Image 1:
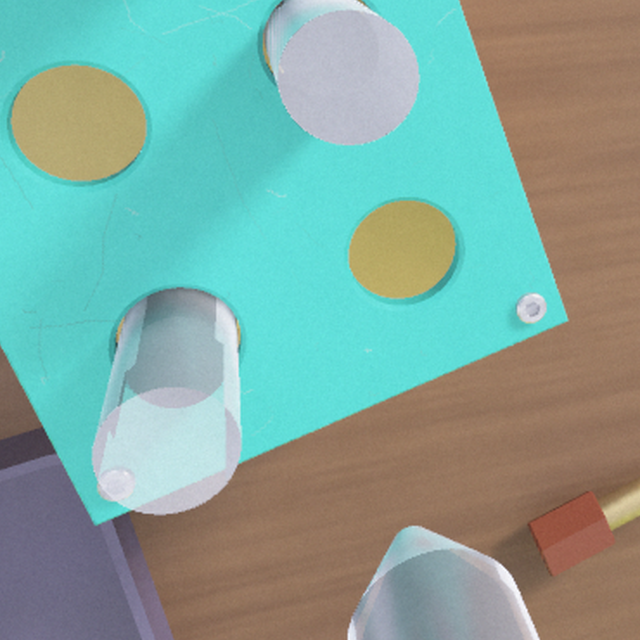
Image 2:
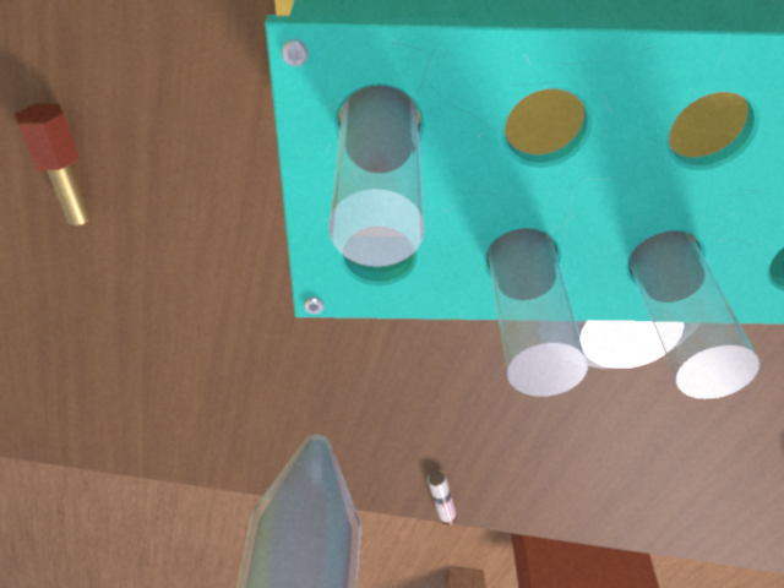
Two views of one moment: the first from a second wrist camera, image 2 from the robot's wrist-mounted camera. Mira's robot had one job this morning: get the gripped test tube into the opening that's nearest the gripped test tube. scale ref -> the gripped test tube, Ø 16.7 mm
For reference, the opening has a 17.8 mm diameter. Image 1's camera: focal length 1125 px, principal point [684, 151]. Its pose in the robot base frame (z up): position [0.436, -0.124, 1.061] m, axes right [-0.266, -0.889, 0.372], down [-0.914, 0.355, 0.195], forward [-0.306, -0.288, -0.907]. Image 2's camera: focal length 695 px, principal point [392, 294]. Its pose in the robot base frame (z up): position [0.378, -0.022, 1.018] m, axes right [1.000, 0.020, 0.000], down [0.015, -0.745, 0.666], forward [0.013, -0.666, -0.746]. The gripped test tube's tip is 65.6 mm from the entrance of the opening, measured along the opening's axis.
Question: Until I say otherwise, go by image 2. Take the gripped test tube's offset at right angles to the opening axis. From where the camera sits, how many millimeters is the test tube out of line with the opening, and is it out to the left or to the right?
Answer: 10.1 mm, to the left

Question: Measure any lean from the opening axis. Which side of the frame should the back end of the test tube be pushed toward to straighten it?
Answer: Right

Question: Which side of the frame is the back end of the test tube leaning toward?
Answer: Left

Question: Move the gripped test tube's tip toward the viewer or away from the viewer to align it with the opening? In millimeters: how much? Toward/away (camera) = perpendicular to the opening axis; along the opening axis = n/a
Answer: Away, 12.2 mm

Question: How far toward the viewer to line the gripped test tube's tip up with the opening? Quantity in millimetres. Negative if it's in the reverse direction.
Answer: -12.2
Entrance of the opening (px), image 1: [405, 254]
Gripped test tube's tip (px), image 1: [411, 543]
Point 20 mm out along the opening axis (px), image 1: [425, 292]
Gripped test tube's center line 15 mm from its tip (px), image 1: [436, 626]
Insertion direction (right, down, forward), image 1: [-0.37, -0.20, 0.91]
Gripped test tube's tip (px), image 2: [317, 442]
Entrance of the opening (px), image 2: [378, 256]
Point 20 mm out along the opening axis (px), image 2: [377, 311]
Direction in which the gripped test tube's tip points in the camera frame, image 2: [0.03, -0.66, 0.75]
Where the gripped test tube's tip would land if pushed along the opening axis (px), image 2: [339, 214]
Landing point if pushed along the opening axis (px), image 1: [349, 335]
